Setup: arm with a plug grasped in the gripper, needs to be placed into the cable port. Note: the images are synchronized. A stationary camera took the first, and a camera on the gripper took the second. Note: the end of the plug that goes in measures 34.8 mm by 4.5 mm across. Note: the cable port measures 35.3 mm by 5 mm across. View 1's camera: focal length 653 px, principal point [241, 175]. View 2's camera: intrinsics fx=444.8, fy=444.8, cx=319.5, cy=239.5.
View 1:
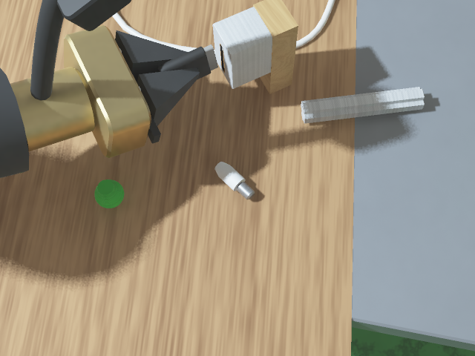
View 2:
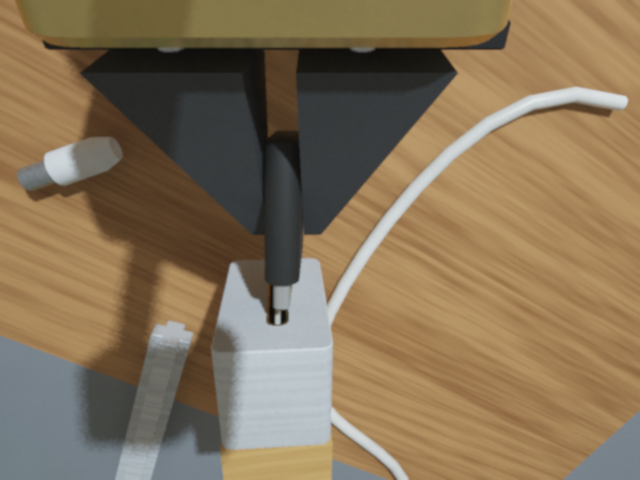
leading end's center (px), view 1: [215, 56]
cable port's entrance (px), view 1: [222, 58]
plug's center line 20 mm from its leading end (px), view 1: [191, 66]
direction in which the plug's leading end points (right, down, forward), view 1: [0.90, -0.42, 0.05]
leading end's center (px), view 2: [285, 283]
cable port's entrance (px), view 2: [277, 291]
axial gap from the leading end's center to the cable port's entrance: 5.0 mm
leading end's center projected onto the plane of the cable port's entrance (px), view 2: [286, 297]
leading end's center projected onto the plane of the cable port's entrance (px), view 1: [220, 53]
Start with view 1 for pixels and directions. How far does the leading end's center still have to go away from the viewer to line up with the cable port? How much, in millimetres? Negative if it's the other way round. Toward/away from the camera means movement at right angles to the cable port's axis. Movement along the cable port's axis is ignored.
1.8
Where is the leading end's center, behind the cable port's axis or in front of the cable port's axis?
in front
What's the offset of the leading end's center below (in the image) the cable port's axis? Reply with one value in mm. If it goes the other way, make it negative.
-4.0
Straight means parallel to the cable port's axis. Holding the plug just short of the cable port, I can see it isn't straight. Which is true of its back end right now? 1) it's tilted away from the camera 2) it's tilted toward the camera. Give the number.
1
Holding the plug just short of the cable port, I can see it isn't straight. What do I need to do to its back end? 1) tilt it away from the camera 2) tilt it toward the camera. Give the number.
2
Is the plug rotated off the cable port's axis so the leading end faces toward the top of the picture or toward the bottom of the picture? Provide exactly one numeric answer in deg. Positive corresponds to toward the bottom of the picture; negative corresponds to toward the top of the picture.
-1
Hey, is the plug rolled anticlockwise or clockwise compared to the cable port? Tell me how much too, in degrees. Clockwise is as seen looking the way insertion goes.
clockwise, 4°
